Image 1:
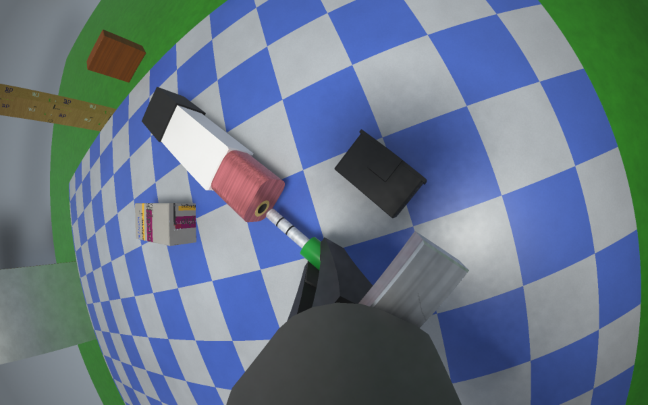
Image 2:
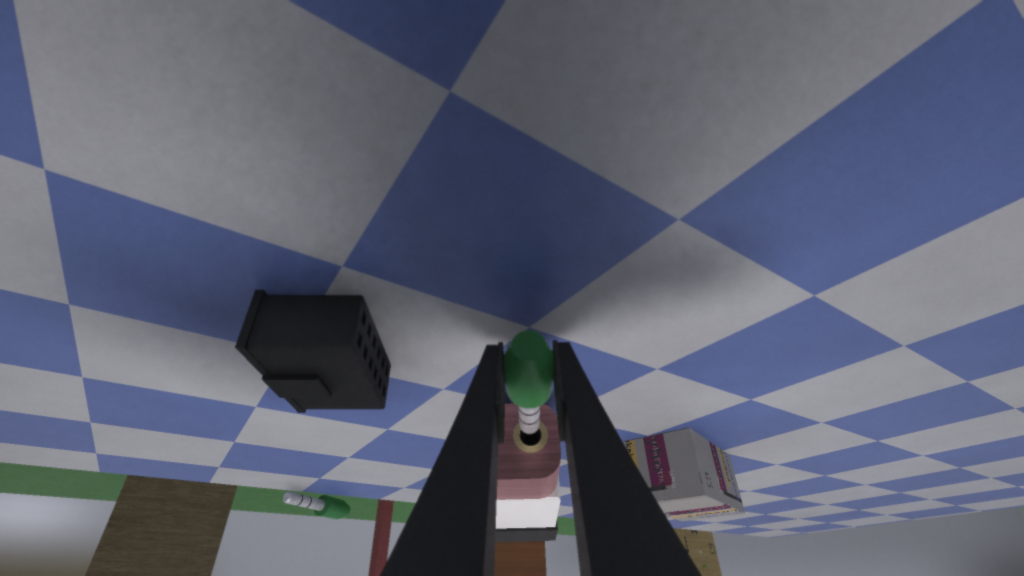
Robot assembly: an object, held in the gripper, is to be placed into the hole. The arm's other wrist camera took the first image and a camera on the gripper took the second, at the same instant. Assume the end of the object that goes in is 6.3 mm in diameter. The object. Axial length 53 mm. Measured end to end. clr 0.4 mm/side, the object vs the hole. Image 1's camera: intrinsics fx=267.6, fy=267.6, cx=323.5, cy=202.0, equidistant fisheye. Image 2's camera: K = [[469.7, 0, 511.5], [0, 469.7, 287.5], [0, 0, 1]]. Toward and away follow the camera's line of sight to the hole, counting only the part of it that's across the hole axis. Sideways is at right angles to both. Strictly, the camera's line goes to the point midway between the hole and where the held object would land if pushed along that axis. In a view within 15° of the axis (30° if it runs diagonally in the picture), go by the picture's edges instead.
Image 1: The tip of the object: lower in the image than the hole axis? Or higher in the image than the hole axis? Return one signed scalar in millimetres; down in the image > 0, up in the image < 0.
-1.0
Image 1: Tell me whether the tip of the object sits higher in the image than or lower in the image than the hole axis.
Higher
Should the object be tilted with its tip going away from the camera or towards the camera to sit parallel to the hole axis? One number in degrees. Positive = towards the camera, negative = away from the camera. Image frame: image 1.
-1
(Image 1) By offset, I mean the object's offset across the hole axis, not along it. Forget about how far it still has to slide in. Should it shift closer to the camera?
Yes
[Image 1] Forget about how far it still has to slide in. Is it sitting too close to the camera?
No
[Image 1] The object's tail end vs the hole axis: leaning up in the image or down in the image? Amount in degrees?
0 degrees
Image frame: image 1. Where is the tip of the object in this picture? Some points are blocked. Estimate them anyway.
(269, 212)
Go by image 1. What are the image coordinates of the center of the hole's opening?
(262, 208)
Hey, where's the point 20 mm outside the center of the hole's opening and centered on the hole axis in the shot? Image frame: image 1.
(287, 230)
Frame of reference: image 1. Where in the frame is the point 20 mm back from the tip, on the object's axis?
(294, 234)
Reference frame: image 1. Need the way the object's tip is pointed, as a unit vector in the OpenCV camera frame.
[-0.75, -0.58, 0.30]
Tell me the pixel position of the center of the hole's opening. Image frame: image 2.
(530, 435)
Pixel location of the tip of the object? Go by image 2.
(529, 424)
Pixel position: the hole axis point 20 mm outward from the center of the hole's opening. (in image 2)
(529, 413)
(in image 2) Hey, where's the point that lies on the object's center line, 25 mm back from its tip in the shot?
(529, 393)
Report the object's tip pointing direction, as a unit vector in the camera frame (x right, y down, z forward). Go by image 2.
[0.03, 0.58, 0.82]
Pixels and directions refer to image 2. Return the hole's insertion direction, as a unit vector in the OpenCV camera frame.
[0.05, 0.56, 0.82]
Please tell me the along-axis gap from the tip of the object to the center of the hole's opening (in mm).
3.9
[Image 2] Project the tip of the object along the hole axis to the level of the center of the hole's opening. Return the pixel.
(529, 428)
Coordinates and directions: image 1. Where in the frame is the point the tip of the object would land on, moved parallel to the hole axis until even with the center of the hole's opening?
(264, 208)
